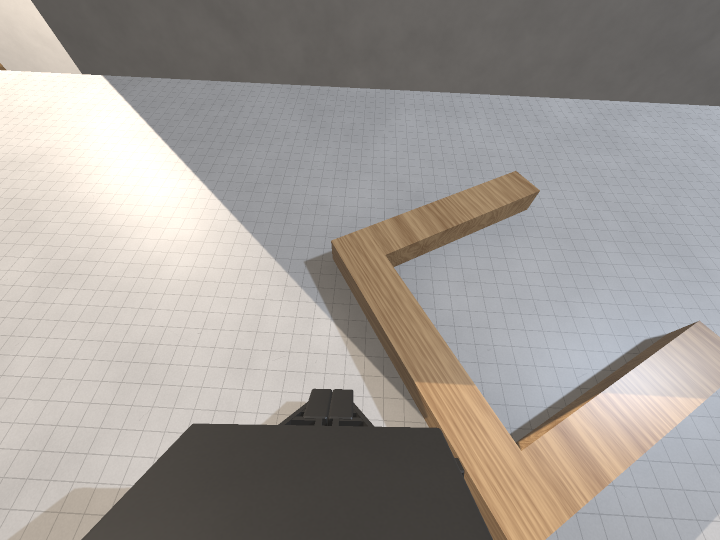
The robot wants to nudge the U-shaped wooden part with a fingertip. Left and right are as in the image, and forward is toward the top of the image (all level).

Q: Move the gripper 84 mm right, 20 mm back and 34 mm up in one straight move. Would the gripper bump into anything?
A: No
